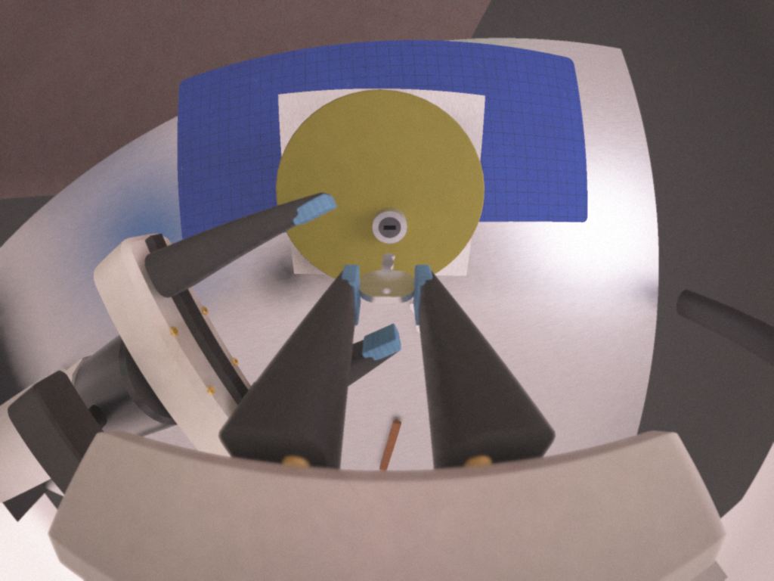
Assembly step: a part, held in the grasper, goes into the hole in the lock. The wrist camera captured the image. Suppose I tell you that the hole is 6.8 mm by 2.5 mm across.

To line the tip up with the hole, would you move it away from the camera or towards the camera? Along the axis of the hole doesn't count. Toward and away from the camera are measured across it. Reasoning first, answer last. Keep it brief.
Tip at (389, 255), hole at (389, 227)
Gap along the axis ≈ 10.2 mm
Pushed straight in, it lands at (389, 247)
Its miss has a component of 19.6 px away from the camera
Scale that way ≈ 1.69 px/mm
Offset = 19.6 / 1.69 = 11.6 mm
Answer: towards
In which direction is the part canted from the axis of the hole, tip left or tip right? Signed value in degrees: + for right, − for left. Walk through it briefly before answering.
Tip at (389, 255)
30 mm back along its center line: (387, 282)
If it were straight, that would be at (389, 283)
The difference has a component of 2.2 px left
At about 2.25 px/mm, that's 2.2 / 2.25 = 1.0 mm
Its tail end leans asin(1.0 / 30) = 2° that way, so its tip points right
Answer: 2
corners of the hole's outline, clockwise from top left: (383, 225), (396, 225), (395, 229), (383, 229)
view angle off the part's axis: 24°
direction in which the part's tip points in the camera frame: [0.03, -0.51, 0.86]
